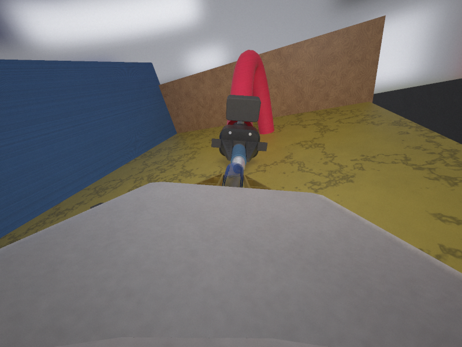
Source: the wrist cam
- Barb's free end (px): (238, 168)
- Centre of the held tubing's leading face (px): (234, 170)
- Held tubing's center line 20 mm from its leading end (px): (233, 178)
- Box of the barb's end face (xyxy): [232, 163, 243, 173]
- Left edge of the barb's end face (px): (232, 168)
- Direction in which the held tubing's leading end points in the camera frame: [0.09, -0.42, 0.90]

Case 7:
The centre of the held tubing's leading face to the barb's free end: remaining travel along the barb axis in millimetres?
Hard to tell at this size: about 0 to 20 mm. A closer look would help.
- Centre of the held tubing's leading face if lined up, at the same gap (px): (238, 170)
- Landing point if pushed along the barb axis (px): (234, 168)

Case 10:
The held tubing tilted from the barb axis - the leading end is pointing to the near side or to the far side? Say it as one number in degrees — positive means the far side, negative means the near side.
0

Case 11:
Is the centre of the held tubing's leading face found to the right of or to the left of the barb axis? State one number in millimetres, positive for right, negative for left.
-4.1

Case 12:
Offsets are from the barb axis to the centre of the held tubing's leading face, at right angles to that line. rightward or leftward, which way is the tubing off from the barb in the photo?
leftward

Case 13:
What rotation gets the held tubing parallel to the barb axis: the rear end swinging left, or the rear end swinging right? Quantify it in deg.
2° right
